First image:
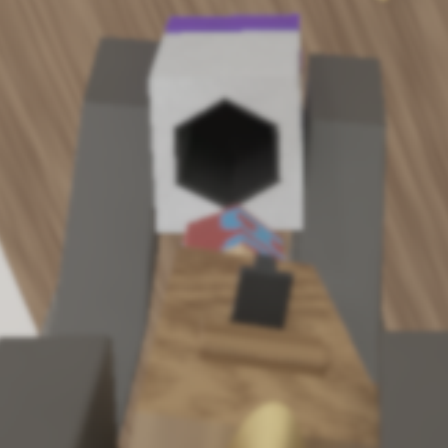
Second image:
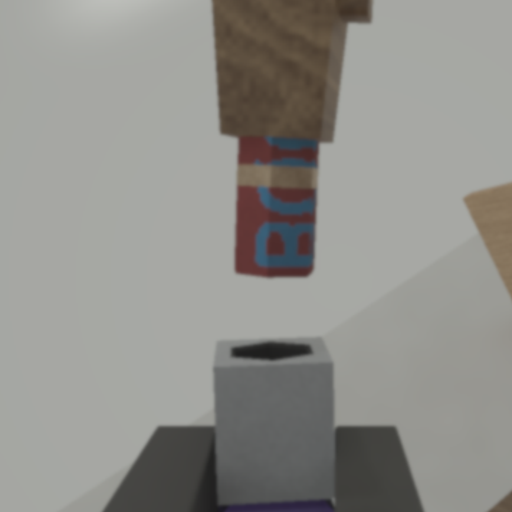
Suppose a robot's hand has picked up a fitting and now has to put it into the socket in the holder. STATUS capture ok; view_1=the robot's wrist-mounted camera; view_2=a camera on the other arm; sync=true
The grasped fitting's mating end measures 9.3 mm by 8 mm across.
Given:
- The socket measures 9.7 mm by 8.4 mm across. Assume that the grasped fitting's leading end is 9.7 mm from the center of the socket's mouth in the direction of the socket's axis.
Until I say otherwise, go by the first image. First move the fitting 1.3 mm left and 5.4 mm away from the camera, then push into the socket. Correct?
No. That move goes the wrong way. Swing the fitting's back end 3° left, pivoting on its leading end. Roll it 12° counterclockwise, as seen from its back end. Move the fitting 1.3 mm left and 5.4 mm toward the camera. Then push it straight in.

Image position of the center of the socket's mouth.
[227, 154]

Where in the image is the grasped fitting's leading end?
[229, 253]

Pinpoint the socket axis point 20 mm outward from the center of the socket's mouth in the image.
[215, 238]

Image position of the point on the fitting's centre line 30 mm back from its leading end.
[237, 419]

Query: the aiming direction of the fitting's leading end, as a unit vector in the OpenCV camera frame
[-0.08, -0.24, 0.97]

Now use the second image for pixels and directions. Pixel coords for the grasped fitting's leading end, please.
[274, 273]

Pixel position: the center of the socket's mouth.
[271, 350]

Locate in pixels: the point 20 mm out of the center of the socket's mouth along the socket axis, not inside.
[266, 178]

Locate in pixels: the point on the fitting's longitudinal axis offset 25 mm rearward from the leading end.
[283, 39]

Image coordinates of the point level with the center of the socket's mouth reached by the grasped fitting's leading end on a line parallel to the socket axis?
[277, 360]

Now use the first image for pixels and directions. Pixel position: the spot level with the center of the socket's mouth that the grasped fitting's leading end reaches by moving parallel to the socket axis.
[234, 212]
